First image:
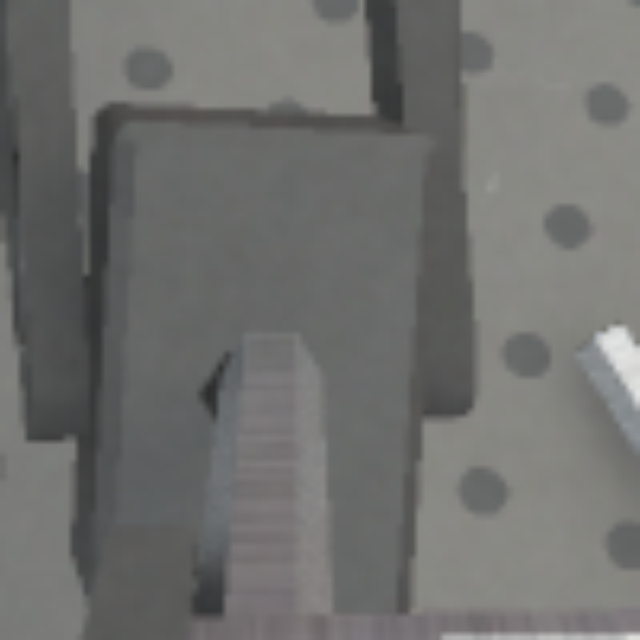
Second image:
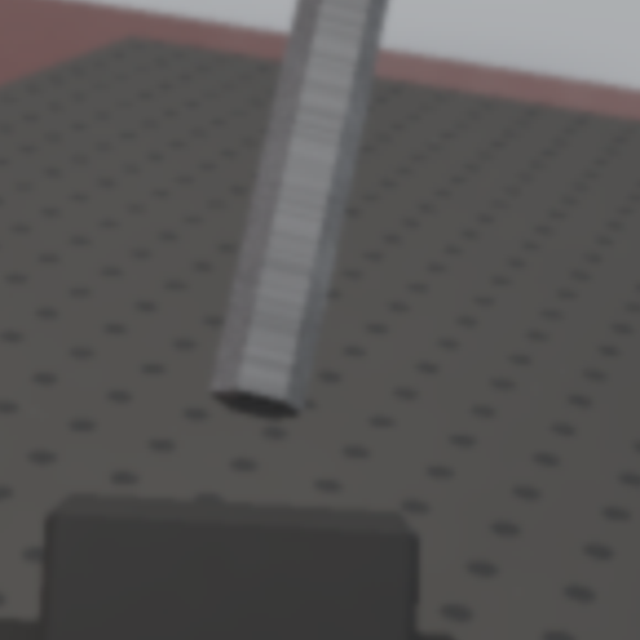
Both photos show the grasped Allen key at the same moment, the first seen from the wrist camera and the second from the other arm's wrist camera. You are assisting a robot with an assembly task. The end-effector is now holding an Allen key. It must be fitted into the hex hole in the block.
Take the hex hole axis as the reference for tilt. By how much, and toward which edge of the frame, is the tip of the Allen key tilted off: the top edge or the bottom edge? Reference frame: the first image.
3.6° toward the top edge
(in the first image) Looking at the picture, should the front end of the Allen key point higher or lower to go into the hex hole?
lower
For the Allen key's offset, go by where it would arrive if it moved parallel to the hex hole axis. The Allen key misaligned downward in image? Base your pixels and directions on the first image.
No
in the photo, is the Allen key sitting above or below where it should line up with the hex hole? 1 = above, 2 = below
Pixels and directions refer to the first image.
1
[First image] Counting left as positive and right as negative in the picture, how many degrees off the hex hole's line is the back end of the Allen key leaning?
9.3°
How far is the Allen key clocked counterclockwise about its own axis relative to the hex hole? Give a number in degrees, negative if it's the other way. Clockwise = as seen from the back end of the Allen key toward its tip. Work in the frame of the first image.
4.1
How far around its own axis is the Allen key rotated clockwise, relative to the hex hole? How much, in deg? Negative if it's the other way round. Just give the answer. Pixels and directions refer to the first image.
-4.1
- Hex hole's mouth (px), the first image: [248, 395]
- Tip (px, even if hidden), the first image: [271, 373]
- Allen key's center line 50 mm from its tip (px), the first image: [264, 579]
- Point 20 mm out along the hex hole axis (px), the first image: [287, 445]
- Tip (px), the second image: [254, 408]
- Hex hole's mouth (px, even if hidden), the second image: [250, 524]
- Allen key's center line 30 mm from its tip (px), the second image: [327, 73]
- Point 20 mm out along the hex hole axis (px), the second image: [263, 289]
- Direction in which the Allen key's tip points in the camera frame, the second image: [-0.21, 0.96, -0.20]
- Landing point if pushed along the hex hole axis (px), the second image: [248, 521]
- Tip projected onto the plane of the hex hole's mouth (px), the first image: [253, 353]
